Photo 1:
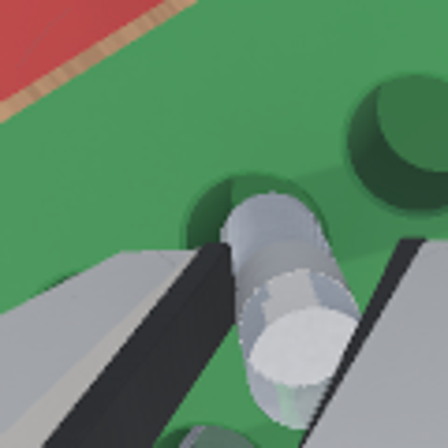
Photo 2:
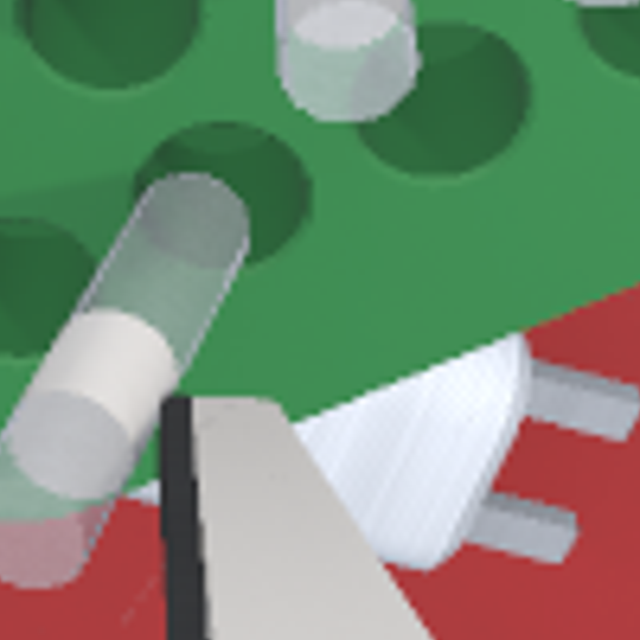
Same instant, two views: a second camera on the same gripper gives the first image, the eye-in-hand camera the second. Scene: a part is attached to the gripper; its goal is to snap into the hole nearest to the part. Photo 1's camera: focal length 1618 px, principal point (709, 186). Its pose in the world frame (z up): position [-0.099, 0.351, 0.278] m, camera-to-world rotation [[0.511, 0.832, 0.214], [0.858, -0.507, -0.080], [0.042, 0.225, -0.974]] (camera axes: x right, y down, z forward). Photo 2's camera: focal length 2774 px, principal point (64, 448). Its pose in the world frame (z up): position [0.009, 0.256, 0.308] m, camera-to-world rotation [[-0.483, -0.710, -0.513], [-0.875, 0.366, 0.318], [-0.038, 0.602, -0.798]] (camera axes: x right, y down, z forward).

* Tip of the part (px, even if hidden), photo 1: (270, 237)
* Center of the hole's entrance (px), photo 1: (254, 242)
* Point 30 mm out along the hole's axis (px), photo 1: (155, 353)
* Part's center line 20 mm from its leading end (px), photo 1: (290, 298)
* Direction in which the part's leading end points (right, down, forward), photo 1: [-0.33, -0.20, 0.92]
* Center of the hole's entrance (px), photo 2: (222, 202)
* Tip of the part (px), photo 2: (197, 219)
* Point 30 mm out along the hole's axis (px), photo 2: (225, 456)
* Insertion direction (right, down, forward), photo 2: [0.04, -0.60, 0.80]
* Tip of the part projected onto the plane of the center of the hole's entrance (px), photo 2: (197, 210)
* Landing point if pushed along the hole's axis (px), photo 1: (274, 234)
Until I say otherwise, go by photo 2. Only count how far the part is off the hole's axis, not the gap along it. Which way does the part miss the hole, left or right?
left
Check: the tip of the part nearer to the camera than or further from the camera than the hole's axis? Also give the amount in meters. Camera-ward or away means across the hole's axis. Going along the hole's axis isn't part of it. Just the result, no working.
0.0006 m further
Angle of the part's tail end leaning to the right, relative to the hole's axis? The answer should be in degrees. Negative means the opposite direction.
-16.6
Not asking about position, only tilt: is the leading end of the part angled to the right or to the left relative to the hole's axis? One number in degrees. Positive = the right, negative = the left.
+16.6
